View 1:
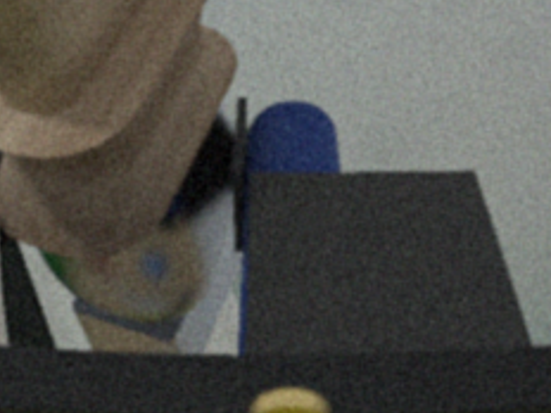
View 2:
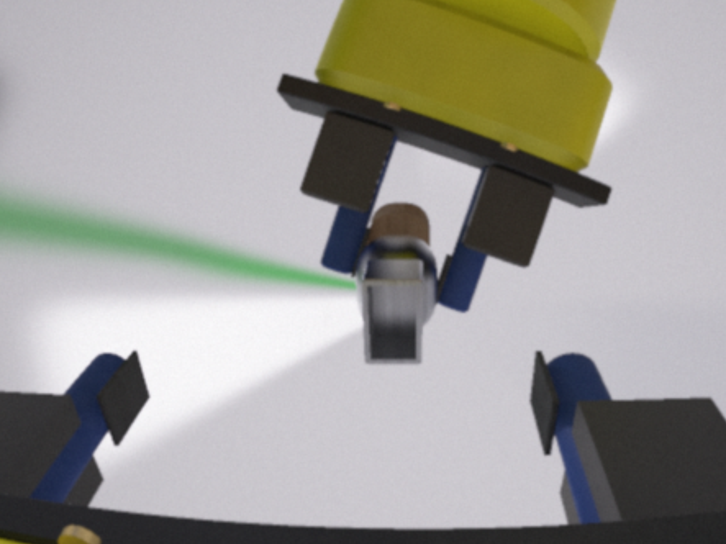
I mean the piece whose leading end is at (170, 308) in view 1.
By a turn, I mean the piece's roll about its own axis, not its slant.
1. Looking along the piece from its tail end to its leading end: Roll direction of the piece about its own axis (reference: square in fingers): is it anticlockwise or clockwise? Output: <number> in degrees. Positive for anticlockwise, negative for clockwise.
-19
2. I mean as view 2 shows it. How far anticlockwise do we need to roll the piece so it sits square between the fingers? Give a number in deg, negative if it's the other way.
-19
